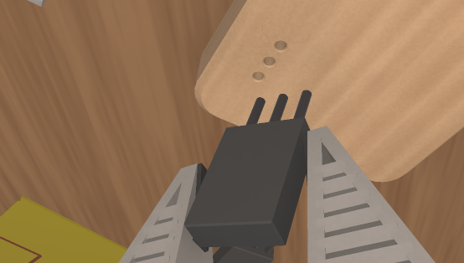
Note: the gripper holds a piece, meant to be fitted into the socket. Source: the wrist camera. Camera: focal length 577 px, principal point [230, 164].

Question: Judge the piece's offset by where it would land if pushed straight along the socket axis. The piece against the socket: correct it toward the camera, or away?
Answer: away
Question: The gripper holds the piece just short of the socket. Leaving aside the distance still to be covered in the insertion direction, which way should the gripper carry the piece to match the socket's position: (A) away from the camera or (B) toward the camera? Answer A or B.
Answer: A
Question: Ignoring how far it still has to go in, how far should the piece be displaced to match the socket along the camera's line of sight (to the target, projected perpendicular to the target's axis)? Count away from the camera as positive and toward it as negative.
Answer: +3.5 mm
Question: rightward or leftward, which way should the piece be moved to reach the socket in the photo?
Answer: leftward
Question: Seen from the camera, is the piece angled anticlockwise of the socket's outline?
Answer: No
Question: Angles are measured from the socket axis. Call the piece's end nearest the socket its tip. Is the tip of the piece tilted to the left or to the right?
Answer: The tip is tilted to the right.
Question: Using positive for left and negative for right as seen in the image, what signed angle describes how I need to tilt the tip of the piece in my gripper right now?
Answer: 11°
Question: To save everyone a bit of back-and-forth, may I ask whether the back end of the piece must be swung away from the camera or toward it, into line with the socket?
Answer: Away
